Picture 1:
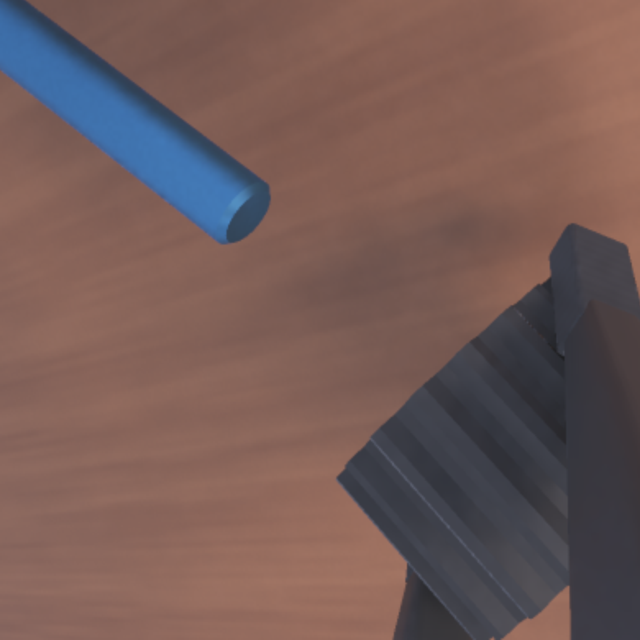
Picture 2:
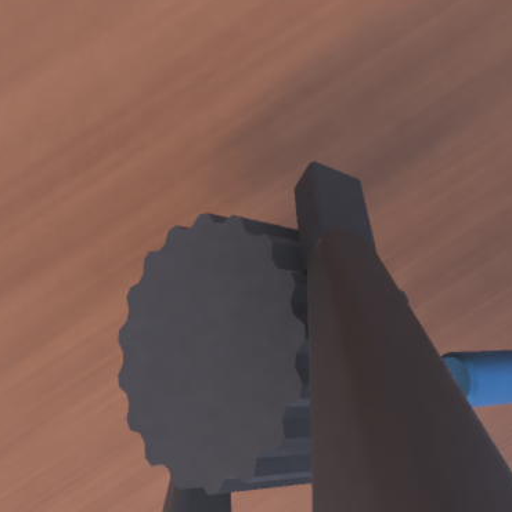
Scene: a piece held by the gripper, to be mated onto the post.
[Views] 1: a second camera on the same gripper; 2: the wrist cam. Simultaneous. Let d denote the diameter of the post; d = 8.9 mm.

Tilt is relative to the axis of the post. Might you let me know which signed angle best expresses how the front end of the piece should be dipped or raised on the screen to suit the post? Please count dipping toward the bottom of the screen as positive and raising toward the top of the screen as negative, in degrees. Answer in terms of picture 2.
-3°
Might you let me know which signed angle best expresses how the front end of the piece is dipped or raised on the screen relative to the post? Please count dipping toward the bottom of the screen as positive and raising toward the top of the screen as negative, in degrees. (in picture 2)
+3°
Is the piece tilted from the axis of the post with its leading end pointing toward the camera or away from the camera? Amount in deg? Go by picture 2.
10° away
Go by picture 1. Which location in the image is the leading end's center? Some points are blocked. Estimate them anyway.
(447, 378)
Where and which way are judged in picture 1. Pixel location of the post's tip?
(248, 217)
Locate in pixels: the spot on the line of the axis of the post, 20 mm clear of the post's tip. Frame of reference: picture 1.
(382, 320)
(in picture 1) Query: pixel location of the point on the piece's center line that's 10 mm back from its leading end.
(508, 444)
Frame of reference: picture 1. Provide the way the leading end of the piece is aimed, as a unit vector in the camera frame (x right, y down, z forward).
[-0.68, -0.71, 0.19]
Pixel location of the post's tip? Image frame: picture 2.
(451, 380)
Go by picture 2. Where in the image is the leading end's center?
(316, 354)
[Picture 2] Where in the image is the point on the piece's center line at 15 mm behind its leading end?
(241, 349)
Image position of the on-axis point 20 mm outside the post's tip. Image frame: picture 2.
(361, 386)
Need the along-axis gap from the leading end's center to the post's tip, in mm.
29.0
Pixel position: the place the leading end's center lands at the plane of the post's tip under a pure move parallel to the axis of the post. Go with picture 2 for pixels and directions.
(451, 350)
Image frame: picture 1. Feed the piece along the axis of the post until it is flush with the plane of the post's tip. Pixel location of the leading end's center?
(258, 231)
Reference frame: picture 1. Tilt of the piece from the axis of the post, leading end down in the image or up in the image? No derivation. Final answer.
Up
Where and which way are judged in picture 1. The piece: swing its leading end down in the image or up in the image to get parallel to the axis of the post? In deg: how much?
10° down
